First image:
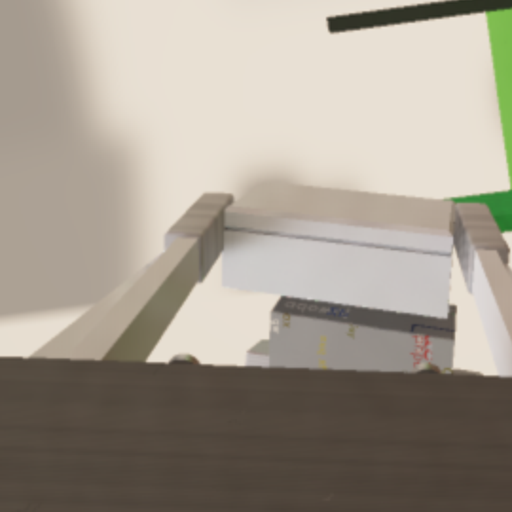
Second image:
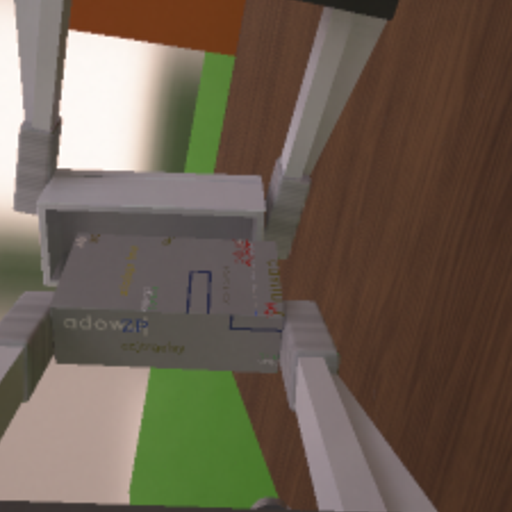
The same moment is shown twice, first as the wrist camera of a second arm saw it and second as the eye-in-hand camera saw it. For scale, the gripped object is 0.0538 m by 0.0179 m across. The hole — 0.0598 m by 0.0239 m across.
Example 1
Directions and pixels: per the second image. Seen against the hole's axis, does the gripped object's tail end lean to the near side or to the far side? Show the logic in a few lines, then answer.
If it were straight, the gripped object would be seen about 33° from end-on
It's seen about 37° from end-on
Its tail end leans 37 - 33 = 4° to the far side, so its leading end points to the near side
=> far side
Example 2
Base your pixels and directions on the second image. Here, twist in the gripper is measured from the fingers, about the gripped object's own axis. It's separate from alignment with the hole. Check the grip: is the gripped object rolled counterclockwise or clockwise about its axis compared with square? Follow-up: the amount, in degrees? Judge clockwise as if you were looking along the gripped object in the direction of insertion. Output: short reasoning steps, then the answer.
Across its leading end, its midline runs from [79, 259] to [273, 267]
Square in the fingers, that would run from [79, 259] to [273, 268]
So it's rolled about 0°
=> 0°
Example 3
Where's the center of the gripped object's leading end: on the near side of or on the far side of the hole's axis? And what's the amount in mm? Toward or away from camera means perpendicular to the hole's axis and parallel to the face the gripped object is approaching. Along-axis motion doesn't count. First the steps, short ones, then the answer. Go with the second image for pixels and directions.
The second image: leading end at [176, 263], hole at [151, 249]
The first image: leading end at [366, 307], hole at [342, 279]
Let g be the gap along the axis, d the offset away from the second image's camera, and s the offset to the right in the second image
s ≈ 7.6 mm
In the second image it looks 2.6 mm out along the axis: 0.54 g + 0.84 d - 0.03 s = 2.6
In the first image it looks 7.8 mm out along the axis: 0.9 g - 0.44 d + 0.04 s = 7.8
Solving: g = 7.6 mm, d = -1.5 mm
=> near side, 1.5 mm
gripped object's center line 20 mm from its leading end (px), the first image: [363, 367]
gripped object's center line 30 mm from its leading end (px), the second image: [166, 340]
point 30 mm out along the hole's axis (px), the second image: [139, 315]
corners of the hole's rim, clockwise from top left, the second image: [44, 209], [257, 217], [252, 287], [50, 280]
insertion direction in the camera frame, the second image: [0.01, -0.40, 0.92]
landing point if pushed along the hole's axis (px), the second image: [178, 249]
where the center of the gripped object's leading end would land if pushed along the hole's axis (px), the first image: [367, 283]
